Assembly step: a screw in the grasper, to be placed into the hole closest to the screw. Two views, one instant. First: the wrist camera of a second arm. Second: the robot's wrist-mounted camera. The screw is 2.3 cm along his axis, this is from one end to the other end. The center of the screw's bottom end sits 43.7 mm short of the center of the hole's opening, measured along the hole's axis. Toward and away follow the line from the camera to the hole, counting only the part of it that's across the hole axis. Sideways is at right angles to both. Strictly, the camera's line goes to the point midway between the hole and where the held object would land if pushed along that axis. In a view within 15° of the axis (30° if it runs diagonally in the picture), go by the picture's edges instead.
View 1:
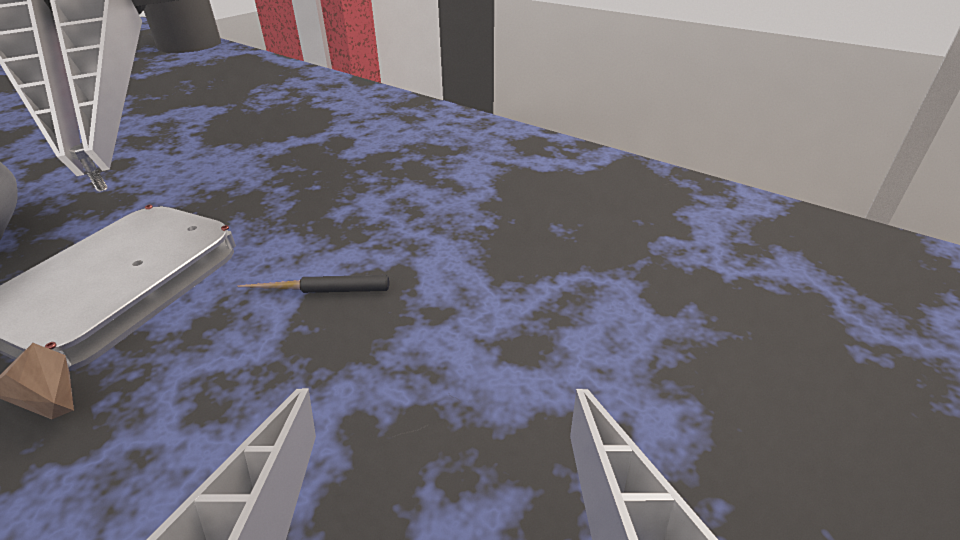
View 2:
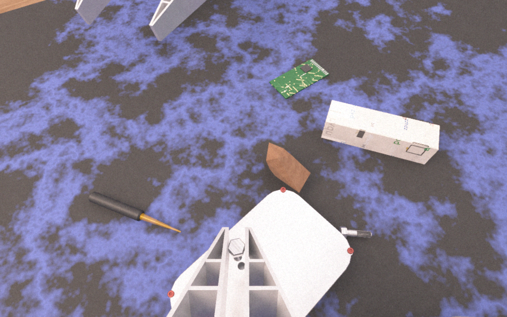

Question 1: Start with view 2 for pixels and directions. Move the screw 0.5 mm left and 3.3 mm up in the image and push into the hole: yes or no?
No. Swing the screw's upper end 3 deg left, pivoting on its tip. Then make that move, and slide it straight in.
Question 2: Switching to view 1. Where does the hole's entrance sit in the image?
(137, 263)
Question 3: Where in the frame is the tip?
(102, 188)
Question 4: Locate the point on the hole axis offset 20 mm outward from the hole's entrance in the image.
(122, 232)
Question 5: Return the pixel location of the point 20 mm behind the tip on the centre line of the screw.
(81, 152)
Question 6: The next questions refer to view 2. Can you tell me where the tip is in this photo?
(237, 256)
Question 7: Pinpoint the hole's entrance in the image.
(241, 265)
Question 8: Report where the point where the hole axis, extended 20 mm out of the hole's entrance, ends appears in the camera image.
(239, 259)
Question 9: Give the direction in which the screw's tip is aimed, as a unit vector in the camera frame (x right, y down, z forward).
[-0.02, 0.50, 0.86]
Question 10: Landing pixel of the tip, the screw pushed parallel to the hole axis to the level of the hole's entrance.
(242, 271)
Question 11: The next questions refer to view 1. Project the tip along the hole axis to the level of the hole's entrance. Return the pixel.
(137, 260)
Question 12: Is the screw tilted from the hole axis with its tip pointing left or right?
right
